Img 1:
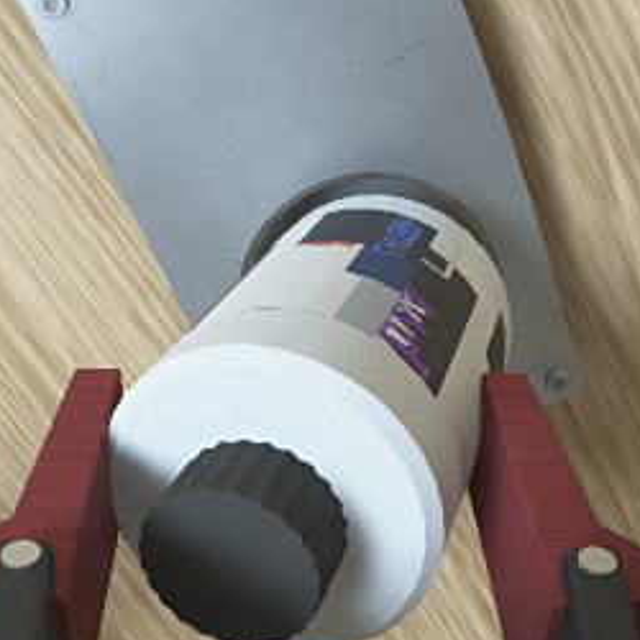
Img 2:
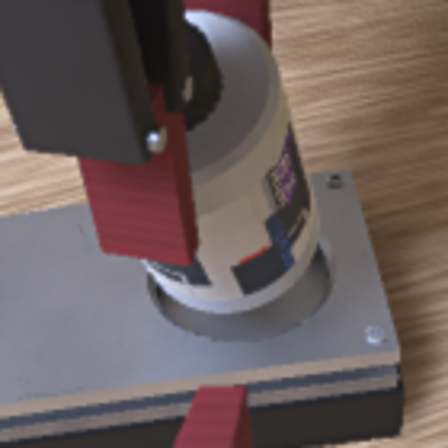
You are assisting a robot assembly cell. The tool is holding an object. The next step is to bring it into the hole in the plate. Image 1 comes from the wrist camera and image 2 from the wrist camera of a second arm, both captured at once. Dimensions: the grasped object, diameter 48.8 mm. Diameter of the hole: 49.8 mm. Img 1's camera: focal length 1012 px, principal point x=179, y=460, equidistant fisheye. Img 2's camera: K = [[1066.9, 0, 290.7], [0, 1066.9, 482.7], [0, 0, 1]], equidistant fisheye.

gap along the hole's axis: 11.7 mm
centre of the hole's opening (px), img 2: x=240, y=269
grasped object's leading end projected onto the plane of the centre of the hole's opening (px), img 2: x=235, y=263

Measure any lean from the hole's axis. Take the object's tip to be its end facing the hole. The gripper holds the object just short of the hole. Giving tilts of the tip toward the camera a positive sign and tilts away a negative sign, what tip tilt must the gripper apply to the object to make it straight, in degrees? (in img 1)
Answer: +7°

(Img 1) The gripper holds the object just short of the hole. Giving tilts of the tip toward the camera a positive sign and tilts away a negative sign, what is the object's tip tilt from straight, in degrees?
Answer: -7°
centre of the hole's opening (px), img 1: x=371, y=298
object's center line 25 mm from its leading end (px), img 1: x=351, y=371
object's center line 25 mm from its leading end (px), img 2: x=213, y=191
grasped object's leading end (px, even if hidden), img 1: x=385, y=315

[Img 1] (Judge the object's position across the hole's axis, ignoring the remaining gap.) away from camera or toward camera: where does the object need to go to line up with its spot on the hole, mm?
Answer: away from camera, 1.7 mm

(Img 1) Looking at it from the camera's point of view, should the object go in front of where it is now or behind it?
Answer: behind
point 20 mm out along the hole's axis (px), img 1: x=380, y=346

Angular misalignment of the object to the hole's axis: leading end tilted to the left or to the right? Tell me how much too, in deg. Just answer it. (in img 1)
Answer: 18° right

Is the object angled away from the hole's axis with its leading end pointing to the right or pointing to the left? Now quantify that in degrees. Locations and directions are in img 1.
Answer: 18° right
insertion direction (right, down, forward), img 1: [0.08, -0.57, 0.82]
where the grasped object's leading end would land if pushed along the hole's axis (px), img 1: x=380, y=289
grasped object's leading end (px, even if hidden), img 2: x=232, y=234
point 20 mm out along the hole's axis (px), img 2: x=236, y=218
